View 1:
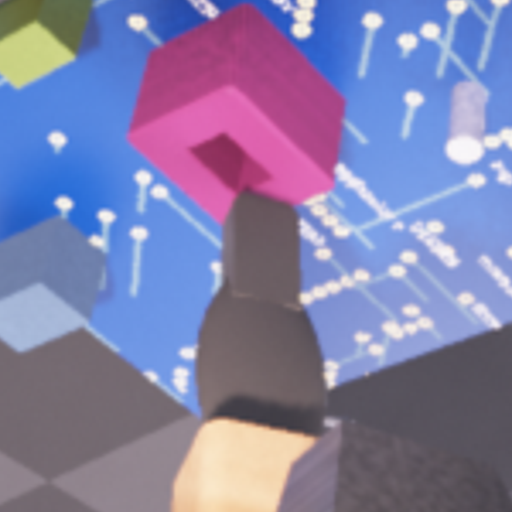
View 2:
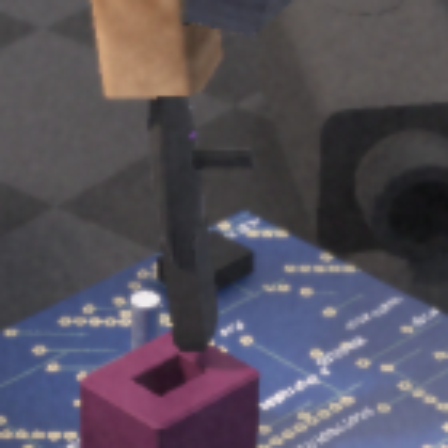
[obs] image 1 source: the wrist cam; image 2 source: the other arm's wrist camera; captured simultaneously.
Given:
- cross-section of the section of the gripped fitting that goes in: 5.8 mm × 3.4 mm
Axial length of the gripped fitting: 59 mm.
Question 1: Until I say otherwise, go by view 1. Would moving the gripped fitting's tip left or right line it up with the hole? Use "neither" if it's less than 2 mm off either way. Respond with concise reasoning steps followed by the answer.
Leading end at [260, 207], hole at [230, 165]
Gap along the axis ≈ 1.7 mm
Pushed straight in, it lands at [262, 192]
Its miss has a component of 36.8 px right
Scale that way ≈ 11.83 px/mm
Offset = 36.8 / 11.83 = 3.1 mm
Answer: left

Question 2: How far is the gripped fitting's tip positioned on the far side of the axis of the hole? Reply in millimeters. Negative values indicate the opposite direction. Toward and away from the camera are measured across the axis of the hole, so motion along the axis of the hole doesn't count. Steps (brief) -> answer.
View 1: leading end at [260, 207], hole at [230, 165]
View 2: leading end at [197, 343], hole at [169, 374]
Let g be the gap along the axis, d the offset away from view 1's camera, and s the offset to the right in view 1
s ≈ 3.1 mm
In view 1 it looks 3.0 mm out along the axis: 0.74 g + 0.67 d - 0.01 s = 3.0
In view 2 it looks 2.8 mm across the axis (right is positive): 1.0 d + 0.04 s = 2.8
Solving: g = 1.7 mm, d = 2.7 mm
Answer: 2.7

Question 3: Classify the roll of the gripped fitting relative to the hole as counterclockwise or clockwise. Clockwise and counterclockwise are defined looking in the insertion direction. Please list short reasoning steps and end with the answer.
Across its leading end, its midline runs from [236, 201] to [283, 213]
Matched to the hole, that would run from [244, 193] to [275, 221]
So it's rolled about 33° counterclockwise
Answer: counterclockwise

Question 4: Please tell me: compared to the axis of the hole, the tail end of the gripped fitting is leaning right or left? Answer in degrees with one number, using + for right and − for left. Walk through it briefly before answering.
Leading end at [260, 207]
20 mm back along its center line: [261, 385]
If it were straight, that would be at [225, 401]
The difference has a component of 32.2 px right
At about 13.13 px/mm, that's 32.2 / 13.13 = 2.5 mm
Its tail end leans asin(2.5 / 20) = 7° that way, so its leading end points left
Answer: 7

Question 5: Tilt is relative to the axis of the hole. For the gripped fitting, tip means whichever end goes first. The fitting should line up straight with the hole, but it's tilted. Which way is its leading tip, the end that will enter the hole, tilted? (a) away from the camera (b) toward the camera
a
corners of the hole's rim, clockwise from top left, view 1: [186, 151], [224, 133], [274, 179], [236, 196]
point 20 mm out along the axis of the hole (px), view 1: [192, 357]
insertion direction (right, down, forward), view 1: [0.09, -0.73, 0.68]
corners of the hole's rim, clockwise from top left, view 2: [131, 378], [179, 352], [208, 369], [160, 395]
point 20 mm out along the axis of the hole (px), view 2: [170, 198]
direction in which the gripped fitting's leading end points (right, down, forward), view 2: [0.14, 0.88, 0.45]
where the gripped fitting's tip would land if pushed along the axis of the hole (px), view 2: [197, 357]

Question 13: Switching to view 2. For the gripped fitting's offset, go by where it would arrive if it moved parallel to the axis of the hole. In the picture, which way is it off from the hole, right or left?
right

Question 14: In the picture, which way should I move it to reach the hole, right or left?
left
